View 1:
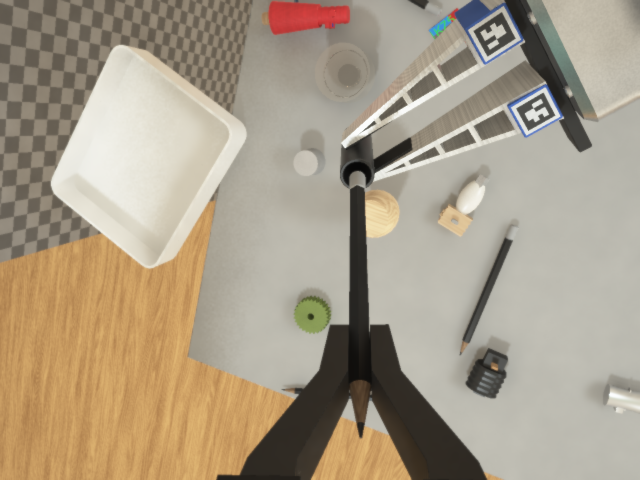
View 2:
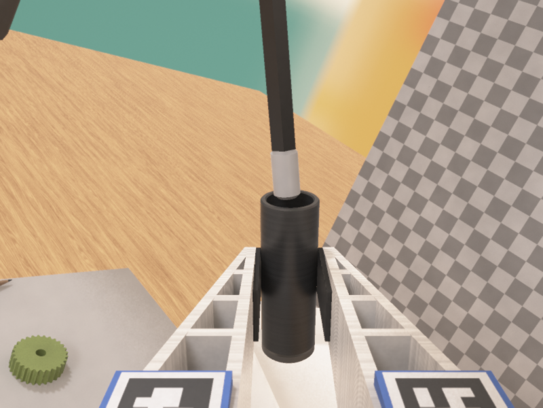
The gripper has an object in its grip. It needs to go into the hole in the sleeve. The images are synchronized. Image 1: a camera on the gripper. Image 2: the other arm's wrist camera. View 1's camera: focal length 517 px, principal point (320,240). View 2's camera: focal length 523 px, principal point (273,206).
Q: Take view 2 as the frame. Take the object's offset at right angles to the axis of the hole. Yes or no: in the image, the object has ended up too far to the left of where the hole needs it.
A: Yes

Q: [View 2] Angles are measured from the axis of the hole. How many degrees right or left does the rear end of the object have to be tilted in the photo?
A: 4.8° right.

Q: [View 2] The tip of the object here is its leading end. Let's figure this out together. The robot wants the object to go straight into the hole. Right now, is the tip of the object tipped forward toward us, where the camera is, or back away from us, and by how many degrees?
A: Forward toward us, 3.0 degrees.
